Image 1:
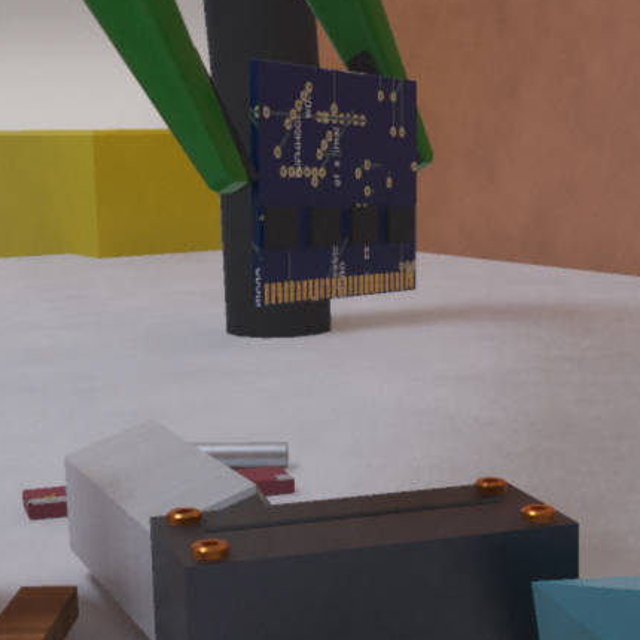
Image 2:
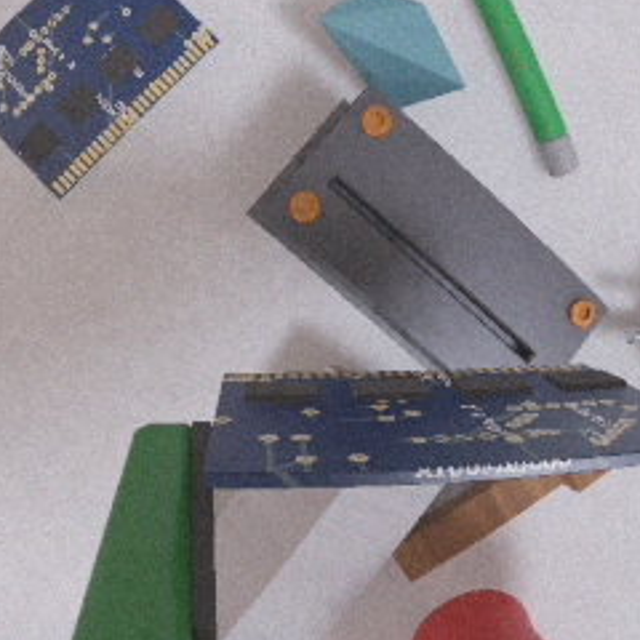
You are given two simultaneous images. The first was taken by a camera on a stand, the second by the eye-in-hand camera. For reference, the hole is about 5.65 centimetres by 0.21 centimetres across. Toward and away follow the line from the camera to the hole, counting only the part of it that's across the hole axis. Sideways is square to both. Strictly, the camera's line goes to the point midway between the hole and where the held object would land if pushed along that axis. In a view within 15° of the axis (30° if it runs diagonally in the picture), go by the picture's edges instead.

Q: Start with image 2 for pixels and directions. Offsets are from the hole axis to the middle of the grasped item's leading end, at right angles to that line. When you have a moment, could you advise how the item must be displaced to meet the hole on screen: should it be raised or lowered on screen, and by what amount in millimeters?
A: Raised, 17.9 mm
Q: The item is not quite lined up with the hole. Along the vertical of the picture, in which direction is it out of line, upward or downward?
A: Downward
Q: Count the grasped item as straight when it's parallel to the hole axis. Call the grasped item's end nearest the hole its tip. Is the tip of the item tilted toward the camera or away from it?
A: away
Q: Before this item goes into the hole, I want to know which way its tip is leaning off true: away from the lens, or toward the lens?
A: Away from the lens
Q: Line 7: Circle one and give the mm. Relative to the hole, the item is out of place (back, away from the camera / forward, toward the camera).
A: Forward, toward the camera, 9.1 mm
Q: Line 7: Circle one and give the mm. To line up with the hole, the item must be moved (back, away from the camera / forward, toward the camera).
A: Back, away from the camera, 9.1 mm
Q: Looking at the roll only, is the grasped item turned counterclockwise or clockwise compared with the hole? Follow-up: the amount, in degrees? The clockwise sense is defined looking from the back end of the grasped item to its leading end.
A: Counterclockwise, 41°
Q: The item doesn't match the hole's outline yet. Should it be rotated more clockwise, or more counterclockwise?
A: It should be rotated more clockwise.
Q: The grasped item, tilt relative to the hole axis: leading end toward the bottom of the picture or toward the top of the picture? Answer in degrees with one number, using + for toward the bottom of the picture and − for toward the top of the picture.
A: -2
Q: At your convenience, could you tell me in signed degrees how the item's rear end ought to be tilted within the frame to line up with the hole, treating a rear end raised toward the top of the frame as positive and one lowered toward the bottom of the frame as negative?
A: +2°
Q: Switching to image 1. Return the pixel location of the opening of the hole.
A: (359, 514)
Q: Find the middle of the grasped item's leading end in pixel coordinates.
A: (341, 297)
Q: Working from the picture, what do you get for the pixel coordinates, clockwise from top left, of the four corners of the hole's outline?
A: (209, 528), (496, 498), (500, 501), (212, 531)
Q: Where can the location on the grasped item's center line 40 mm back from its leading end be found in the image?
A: (340, 86)
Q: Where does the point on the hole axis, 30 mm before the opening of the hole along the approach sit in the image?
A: (356, 354)
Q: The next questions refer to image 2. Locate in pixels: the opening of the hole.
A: (437, 272)
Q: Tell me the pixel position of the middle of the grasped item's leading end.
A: (411, 375)
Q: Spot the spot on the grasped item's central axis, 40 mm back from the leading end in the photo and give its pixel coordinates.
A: (495, 462)
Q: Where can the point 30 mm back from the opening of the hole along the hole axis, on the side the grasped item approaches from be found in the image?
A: (491, 284)
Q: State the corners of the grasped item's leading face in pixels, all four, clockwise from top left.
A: (229, 372), (577, 363), (576, 373), (229, 383)
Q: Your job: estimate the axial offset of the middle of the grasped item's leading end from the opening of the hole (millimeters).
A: 38.0 mm
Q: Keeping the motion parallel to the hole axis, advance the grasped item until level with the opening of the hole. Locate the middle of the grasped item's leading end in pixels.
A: (362, 337)
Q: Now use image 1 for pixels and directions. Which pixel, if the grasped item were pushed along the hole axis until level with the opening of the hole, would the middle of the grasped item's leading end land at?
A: (345, 488)
